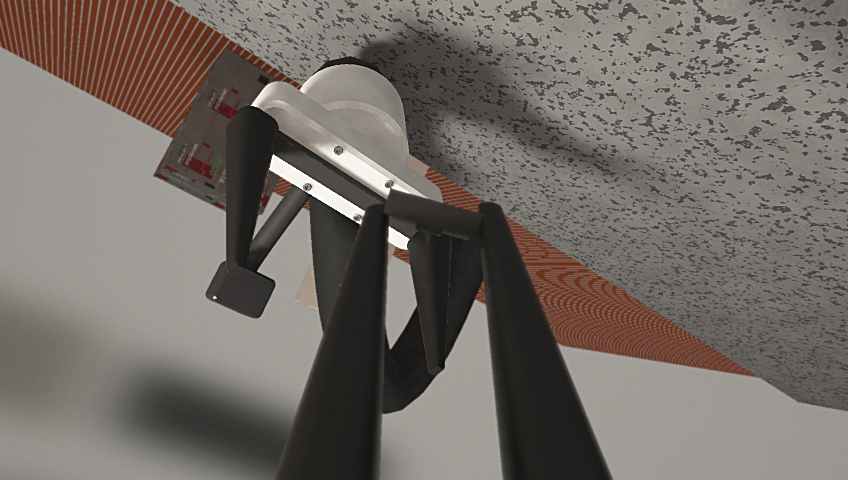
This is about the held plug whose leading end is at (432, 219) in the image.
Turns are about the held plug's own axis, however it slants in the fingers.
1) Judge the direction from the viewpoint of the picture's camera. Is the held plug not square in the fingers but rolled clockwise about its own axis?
yes

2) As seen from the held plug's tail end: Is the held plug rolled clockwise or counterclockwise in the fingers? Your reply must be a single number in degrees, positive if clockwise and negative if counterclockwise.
17

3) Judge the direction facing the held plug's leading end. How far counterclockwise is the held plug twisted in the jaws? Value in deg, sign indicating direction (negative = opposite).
17

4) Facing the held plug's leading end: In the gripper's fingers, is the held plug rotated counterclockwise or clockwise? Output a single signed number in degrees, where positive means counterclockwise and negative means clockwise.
17
